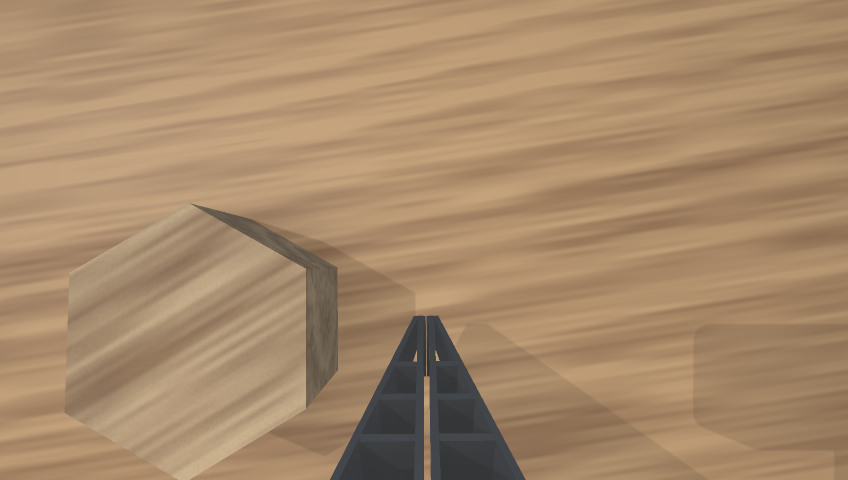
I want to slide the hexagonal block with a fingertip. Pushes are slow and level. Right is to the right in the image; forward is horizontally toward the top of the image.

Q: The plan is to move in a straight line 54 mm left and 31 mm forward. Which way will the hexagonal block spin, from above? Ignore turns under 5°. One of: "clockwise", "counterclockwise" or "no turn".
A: counterclockwise

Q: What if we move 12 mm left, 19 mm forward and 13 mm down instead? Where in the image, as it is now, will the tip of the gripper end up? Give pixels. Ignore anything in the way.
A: [393, 272]

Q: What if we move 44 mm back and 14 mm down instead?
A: [426, 446]
